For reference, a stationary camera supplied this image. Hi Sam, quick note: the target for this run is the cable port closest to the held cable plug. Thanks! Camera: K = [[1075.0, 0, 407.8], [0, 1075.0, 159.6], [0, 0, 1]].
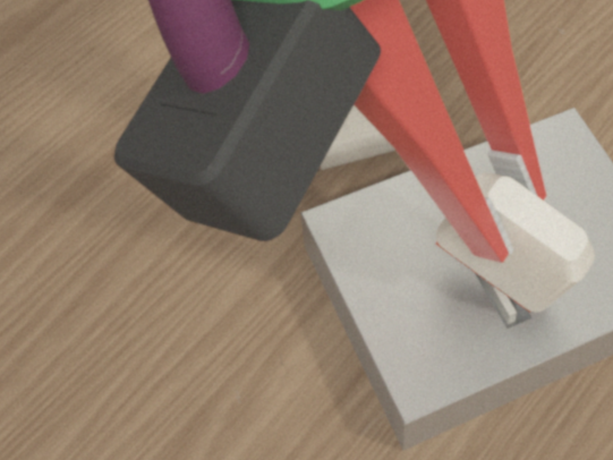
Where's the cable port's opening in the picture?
(491, 275)
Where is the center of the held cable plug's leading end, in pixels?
(488, 268)
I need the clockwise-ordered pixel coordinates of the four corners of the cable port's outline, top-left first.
(452, 235), (477, 225), (532, 318), (506, 329)
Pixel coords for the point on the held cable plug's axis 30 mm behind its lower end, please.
(525, 230)
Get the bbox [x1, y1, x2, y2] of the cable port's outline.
[452, 225, 532, 329]
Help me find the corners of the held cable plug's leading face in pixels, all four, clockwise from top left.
(448, 224), (542, 292), (529, 312), (434, 244)
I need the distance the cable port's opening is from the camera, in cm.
31.4 cm
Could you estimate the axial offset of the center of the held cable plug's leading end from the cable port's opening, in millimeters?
5.7 mm
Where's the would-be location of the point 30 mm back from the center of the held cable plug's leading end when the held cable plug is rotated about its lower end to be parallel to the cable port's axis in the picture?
(498, 213)
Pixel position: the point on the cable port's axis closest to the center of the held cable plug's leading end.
(493, 266)
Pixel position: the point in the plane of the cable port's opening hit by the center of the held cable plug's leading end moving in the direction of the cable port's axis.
(487, 278)
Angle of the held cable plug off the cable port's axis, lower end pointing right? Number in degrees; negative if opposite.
-15
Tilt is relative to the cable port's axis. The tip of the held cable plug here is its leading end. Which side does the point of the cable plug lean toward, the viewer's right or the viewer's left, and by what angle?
The viewer's left, 15°
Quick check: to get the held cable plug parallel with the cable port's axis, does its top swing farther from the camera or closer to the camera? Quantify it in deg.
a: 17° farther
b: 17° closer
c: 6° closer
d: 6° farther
d
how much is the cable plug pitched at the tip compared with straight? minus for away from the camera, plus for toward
-6°
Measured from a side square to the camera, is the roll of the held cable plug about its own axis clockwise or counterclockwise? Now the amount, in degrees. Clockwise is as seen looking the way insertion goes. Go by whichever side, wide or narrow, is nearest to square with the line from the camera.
Counterclockwise, 10°
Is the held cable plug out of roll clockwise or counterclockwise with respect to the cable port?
Counterclockwise
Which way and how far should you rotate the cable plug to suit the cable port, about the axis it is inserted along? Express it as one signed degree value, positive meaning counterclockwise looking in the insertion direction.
-33°
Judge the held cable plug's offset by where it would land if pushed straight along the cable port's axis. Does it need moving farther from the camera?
Yes.
